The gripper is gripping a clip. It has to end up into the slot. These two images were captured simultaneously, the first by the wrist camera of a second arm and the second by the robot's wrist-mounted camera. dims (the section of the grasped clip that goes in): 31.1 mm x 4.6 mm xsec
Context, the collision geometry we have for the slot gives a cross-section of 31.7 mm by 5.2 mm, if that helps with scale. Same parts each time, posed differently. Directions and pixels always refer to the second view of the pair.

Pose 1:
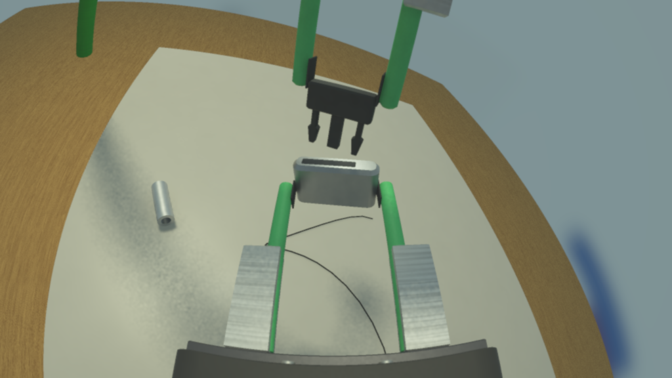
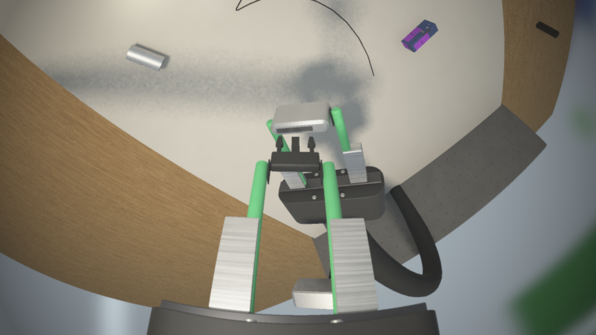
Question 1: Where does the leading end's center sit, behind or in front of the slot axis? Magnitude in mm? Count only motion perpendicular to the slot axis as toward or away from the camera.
1.2 mm in front
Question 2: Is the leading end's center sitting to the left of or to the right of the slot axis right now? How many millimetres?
2.5 mm right
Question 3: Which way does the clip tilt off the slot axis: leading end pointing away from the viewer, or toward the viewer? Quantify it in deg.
7 degrees away

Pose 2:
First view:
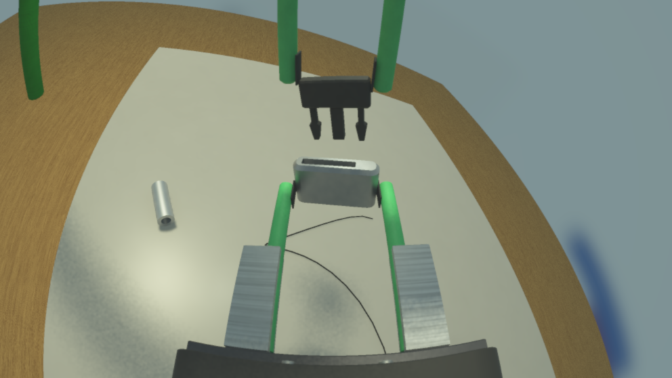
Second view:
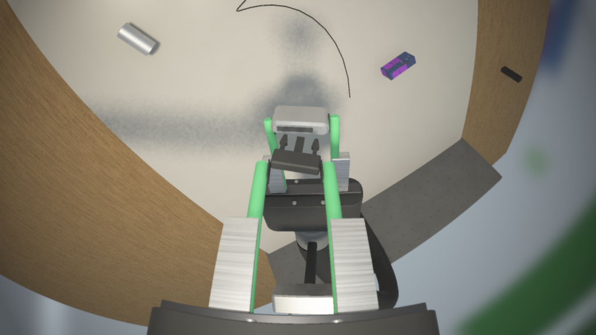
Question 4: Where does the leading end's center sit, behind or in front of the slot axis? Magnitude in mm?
2.9 mm in front
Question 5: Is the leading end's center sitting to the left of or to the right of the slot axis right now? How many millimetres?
5.8 mm right
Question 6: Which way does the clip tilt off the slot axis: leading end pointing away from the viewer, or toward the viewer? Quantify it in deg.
1 degree toward

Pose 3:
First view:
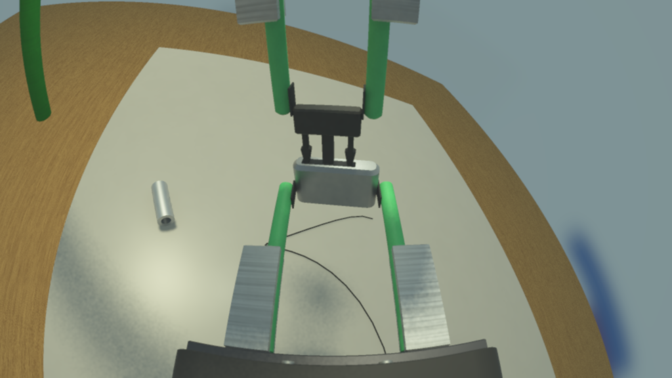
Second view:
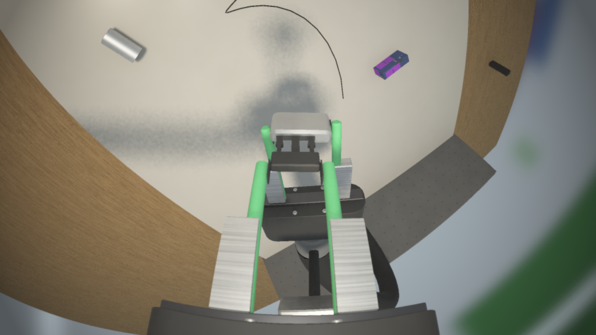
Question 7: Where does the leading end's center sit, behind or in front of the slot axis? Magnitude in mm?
0.0 mm
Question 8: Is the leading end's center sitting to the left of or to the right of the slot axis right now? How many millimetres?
0.0 mm
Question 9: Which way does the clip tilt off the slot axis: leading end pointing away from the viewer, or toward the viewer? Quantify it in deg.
0 degrees
